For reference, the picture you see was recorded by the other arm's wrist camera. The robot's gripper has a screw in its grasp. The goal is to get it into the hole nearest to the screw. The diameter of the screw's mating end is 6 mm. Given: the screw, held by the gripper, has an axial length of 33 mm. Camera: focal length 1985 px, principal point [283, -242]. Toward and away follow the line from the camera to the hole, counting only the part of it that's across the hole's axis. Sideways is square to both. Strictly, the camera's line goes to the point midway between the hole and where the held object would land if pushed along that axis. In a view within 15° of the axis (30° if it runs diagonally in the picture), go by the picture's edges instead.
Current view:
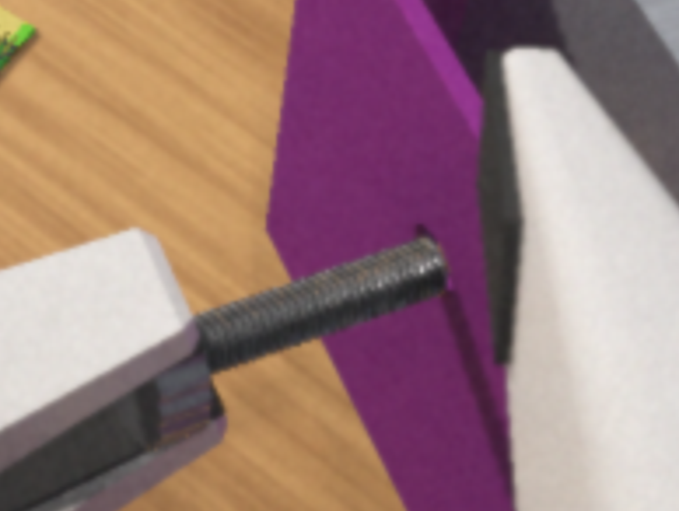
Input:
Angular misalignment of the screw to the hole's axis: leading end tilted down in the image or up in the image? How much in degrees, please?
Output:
Down, 3°
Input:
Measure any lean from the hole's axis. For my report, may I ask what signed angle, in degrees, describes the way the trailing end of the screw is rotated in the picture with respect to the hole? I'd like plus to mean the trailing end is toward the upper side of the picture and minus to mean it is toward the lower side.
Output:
+3°
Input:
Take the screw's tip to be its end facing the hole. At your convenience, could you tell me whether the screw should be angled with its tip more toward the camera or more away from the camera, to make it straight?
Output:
Toward
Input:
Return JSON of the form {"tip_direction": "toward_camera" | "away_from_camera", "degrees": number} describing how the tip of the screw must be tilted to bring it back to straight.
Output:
{"tip_direction": "toward_camera", "degrees": 10}
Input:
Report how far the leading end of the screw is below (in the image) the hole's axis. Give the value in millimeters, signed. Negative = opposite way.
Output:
+0.4
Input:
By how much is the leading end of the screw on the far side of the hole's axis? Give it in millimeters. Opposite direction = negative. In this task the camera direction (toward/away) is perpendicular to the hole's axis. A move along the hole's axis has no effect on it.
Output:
-1.3
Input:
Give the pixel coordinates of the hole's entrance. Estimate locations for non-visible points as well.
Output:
[433, 261]
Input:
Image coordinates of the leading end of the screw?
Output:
[432, 266]
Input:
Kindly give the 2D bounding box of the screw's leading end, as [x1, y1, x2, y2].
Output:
[417, 237, 449, 295]
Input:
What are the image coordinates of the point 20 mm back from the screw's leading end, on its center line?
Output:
[254, 327]
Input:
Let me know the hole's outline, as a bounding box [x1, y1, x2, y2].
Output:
[417, 230, 448, 292]
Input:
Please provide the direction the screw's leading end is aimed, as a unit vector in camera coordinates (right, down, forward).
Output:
[0.87, -0.17, 0.46]
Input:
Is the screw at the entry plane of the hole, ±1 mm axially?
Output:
Yes
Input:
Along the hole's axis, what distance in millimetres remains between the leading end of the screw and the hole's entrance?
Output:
0.6 mm
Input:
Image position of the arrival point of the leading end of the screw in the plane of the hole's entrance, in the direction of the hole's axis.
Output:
[438, 263]
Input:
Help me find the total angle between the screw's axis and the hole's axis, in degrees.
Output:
10°
